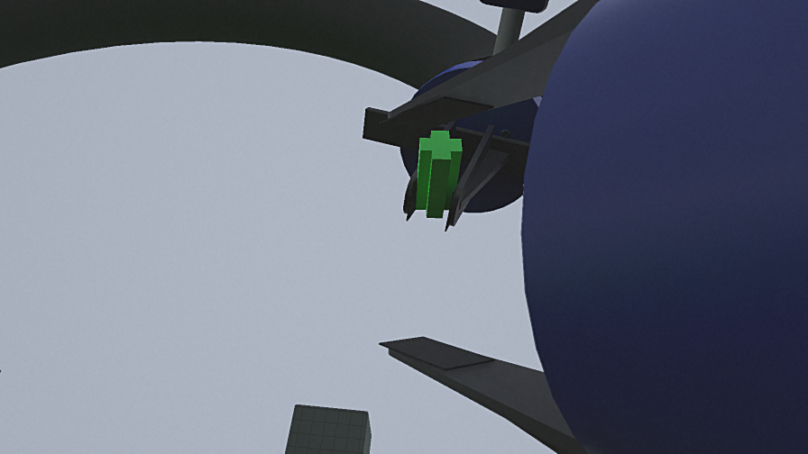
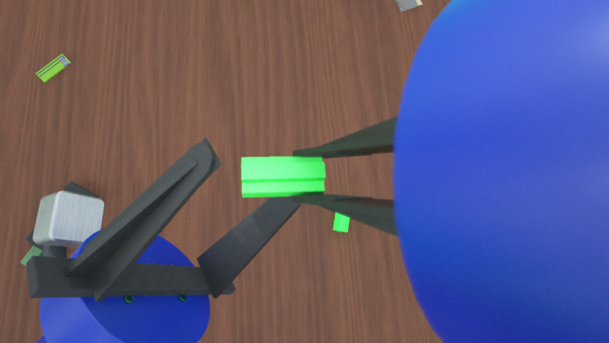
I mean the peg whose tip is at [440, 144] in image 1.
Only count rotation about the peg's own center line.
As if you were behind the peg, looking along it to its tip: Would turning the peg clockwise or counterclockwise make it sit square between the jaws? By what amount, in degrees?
18° counterclockwise
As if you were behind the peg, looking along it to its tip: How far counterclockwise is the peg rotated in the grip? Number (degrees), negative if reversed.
-18
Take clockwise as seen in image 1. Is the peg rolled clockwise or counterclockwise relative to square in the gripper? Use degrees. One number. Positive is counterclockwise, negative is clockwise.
18
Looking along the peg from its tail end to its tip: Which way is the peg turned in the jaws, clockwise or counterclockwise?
clockwise
